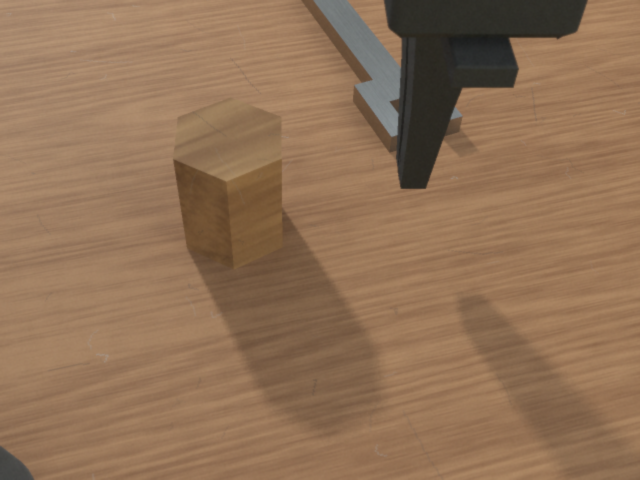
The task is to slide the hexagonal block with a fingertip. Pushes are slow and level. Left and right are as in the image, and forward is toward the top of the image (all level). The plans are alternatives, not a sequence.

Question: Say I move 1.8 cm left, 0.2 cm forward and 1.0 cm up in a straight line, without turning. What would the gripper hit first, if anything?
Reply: Nothing

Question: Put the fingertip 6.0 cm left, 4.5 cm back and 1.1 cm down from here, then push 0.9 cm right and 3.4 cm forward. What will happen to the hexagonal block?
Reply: It slides, and turns counterclockwise by about 25° (seen from above).

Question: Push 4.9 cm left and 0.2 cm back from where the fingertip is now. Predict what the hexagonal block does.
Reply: It slides along with almost no turn.

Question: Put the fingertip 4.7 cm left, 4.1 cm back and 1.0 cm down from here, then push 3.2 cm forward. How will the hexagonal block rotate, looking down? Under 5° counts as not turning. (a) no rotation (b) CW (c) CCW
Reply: c

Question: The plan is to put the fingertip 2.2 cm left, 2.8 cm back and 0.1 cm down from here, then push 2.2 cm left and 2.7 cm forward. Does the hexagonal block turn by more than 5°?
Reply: Yes

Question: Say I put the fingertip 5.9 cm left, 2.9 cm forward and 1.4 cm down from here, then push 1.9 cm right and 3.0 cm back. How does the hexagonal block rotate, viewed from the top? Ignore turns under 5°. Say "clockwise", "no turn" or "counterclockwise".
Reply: clockwise

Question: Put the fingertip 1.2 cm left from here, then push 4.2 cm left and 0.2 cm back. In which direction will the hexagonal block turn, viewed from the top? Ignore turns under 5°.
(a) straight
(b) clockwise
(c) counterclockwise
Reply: a

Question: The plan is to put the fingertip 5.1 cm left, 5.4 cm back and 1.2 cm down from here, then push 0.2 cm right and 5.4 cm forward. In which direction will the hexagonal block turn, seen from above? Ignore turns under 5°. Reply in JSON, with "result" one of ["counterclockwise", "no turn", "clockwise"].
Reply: {"result": "counterclockwise"}
